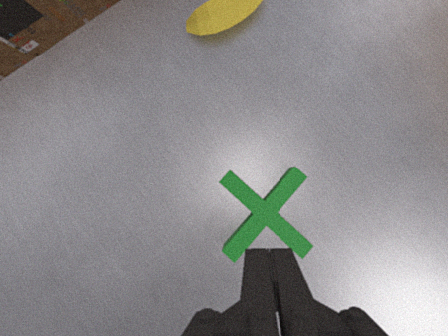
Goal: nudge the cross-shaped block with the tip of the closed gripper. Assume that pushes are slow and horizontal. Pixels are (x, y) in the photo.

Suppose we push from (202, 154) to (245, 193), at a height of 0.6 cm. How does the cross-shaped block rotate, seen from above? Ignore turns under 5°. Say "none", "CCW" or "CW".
none
